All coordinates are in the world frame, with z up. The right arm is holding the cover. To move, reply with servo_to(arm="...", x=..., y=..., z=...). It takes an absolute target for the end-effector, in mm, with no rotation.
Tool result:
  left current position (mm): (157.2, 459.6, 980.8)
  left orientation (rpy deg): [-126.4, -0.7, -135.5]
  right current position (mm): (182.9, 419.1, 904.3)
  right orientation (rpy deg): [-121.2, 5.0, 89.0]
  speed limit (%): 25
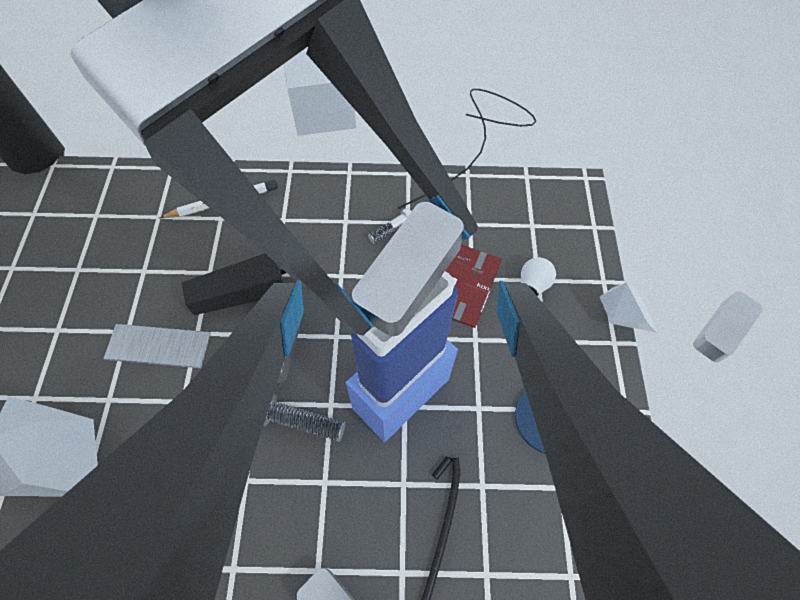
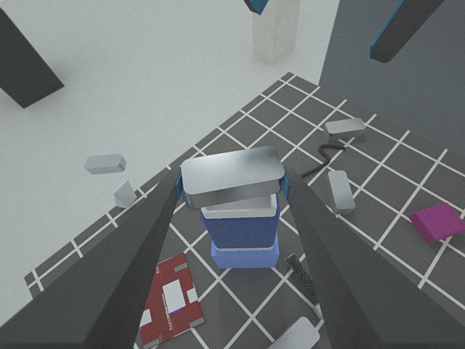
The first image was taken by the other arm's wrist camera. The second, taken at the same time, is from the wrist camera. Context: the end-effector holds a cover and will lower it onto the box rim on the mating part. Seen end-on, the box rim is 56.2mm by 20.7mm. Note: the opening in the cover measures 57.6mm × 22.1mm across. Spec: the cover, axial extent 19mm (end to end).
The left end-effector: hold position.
servo_to(arm="left", x=157.2, y=459.6, z=980.8)
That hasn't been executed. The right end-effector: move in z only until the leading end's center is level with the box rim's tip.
servo_to(arm="right", x=182.9, y=419.1, z=881.7)
